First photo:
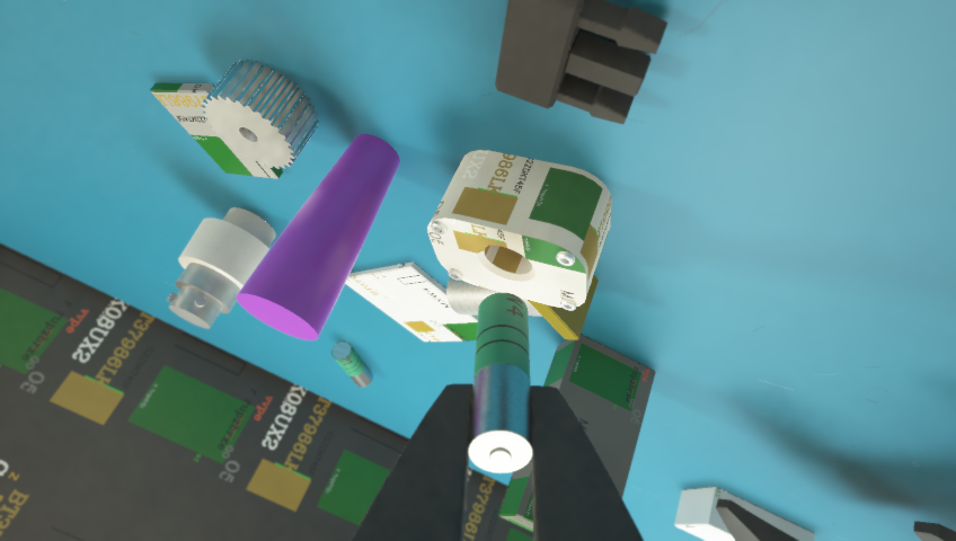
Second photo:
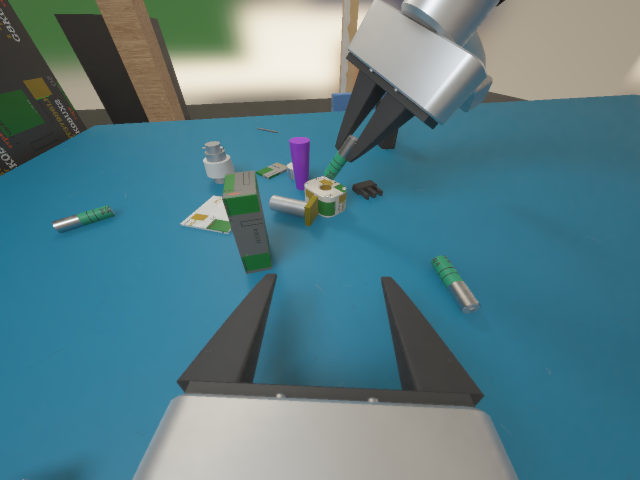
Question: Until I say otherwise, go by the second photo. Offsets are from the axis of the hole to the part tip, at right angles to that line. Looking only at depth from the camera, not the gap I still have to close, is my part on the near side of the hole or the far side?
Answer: It's on the near side.

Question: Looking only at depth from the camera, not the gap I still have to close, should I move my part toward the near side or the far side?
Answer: Toward the far side.

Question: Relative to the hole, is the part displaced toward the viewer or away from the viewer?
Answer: Toward the viewer

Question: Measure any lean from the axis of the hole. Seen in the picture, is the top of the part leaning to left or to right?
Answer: right

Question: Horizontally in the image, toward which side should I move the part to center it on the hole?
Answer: The left.

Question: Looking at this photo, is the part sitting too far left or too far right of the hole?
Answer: It's sitting too far right.
